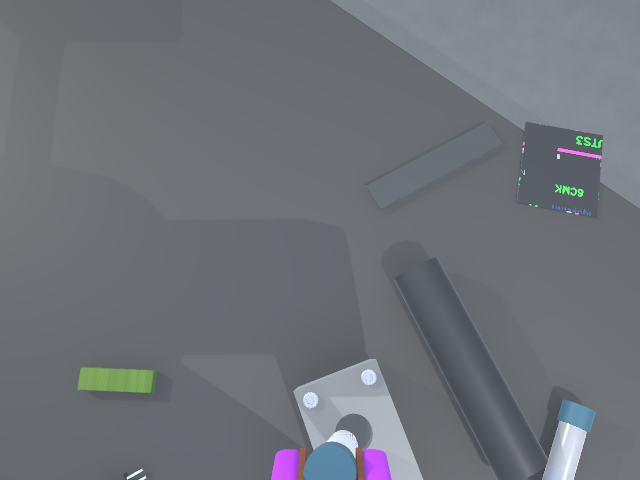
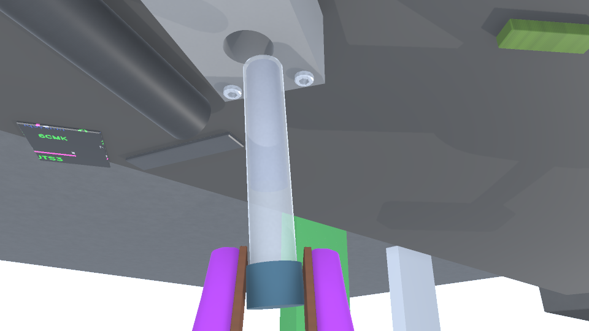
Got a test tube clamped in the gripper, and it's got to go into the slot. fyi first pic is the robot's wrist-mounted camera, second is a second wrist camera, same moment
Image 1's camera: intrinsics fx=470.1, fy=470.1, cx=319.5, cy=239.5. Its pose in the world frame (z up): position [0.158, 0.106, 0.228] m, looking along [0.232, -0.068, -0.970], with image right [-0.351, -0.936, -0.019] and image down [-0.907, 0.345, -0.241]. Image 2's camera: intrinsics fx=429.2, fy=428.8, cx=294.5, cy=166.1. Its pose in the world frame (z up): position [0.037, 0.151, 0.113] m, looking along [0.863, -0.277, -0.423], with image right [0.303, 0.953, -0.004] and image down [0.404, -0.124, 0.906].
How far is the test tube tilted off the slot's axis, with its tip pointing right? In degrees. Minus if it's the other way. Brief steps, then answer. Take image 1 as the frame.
Tip at [343, 445]
50 mm back along its center line: [333, 465]
If it were straight, that would be at [348, 478]
The difference has a component of 14.9 px left
At about 3.65 px/mm, that's 14.9 / 3.65 = 4.1 mm
Its rear end leans asin(4.1 / 50) = 5° that way, so its tip points right
So: 5

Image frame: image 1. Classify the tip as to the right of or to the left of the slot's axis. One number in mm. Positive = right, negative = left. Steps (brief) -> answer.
Tip at [343, 445], slot at [353, 433]
Gap along the axis ≈ 8.3 mm
Pushed straight in, it lands at [342, 441]
Its miss has a component of 11.3 px left
Scale that way ≈ 2.54 px/mm
Offset = 11.3 / 2.54 = 4.4 mm
So: -4.4

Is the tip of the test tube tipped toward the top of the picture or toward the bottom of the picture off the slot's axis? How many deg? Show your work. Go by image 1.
Tip at [343, 445]
50 mm back along its center line: [333, 465]
If it were straight, that would be at [348, 478]
The difference has a component of 13.2 px toward the top of the picture
At about 3.97 px/mm, that's 13.2 / 3.97 = 3.3 mm
Its rear end leans asin(3.3 / 50) = 4° that way, so its tip points toward the bottom of the picture
So: down, 4 degrees

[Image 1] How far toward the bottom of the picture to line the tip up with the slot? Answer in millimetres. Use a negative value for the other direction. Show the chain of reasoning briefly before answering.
Tip at [343, 445], slot at [353, 433]
Gap along the axis ≈ 8.3 mm
Pushed straight in, it lands at [342, 441]
Its miss has a component of 7.9 px toward the bottom of the picture
Scale that way ≈ 2.72 px/mm
Offset = 7.9 / 2.72 = 2.9 mm
So: -2.9

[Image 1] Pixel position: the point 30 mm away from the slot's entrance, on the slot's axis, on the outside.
[358, 447]

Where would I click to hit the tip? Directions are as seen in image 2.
[262, 65]

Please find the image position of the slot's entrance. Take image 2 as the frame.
[248, 48]

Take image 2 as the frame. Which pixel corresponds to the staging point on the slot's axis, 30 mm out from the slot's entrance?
[242, 138]

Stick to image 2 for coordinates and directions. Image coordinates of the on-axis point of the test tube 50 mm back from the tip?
[272, 245]

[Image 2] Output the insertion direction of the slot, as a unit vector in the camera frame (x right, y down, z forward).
[0.00, -0.91, 0.42]

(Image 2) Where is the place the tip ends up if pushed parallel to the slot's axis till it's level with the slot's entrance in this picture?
[263, 41]
